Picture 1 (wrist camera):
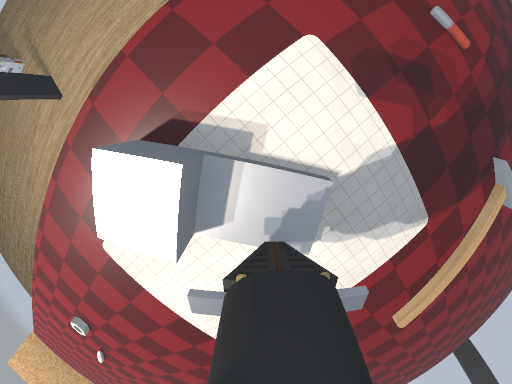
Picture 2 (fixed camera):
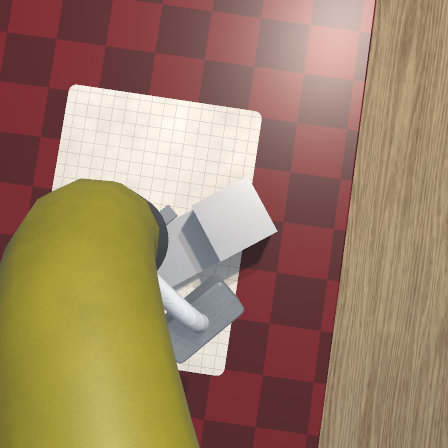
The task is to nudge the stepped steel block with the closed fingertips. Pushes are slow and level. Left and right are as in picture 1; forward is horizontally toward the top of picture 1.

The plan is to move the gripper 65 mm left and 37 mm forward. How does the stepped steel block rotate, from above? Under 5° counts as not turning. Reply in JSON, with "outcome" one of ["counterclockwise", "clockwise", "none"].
{"outcome": "none"}

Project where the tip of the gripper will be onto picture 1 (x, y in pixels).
(176, 192)

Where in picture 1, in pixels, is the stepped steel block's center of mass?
(183, 196)
